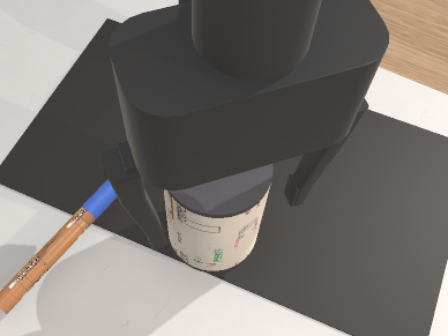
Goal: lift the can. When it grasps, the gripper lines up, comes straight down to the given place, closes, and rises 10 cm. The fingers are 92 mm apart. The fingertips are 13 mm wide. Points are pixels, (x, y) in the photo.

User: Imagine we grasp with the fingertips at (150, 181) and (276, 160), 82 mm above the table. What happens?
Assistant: It's held firmly, and lifts cleanly.
